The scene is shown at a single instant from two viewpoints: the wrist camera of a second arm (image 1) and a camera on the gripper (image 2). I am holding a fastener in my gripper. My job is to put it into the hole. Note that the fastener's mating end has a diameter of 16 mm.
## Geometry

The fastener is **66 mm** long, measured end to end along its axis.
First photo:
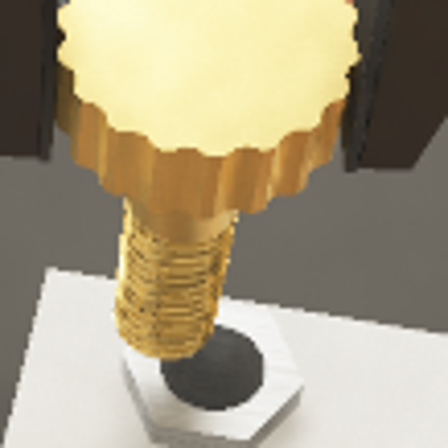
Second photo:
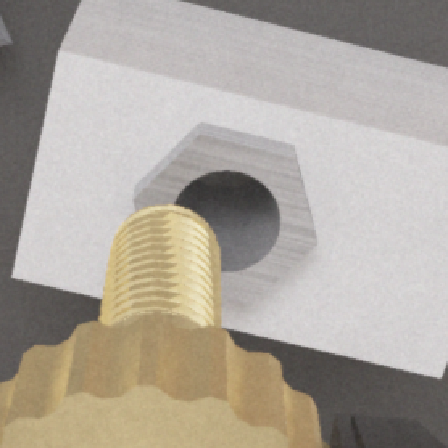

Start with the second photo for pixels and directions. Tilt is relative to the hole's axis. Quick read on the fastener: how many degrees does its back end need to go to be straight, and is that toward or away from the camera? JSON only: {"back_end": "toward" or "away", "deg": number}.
{"back_end": "toward", "deg": 3}
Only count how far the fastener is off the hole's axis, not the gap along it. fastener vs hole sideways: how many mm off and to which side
8.7 mm, left
